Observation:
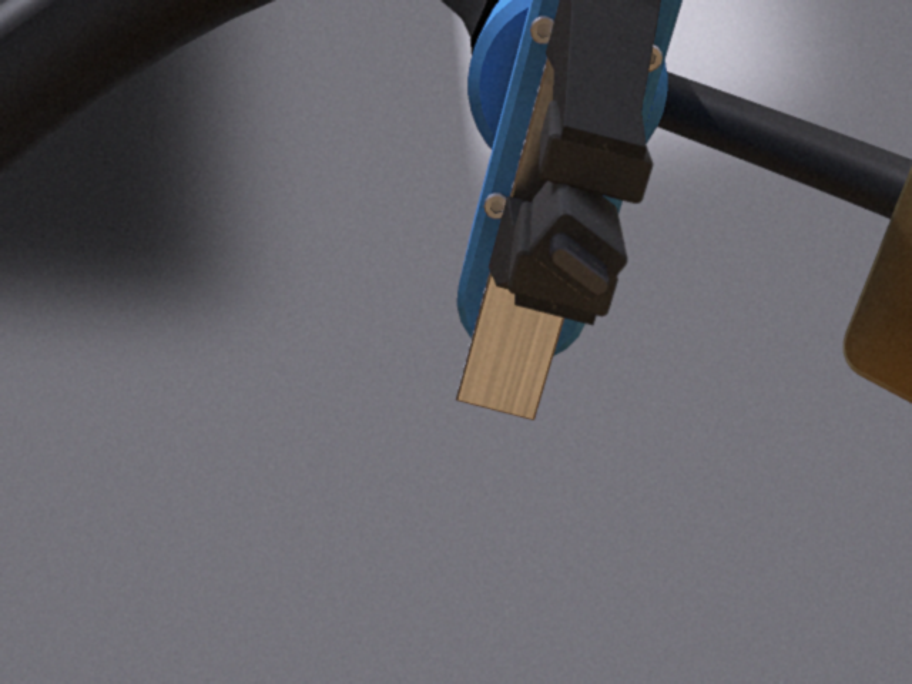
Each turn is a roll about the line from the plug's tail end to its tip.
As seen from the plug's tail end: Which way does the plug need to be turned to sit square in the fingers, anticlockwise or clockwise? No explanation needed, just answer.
clockwise

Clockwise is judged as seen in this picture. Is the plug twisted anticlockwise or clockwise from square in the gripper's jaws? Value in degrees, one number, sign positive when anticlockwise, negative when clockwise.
-23.4

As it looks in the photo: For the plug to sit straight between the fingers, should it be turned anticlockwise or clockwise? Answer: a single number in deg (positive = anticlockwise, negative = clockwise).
23.4
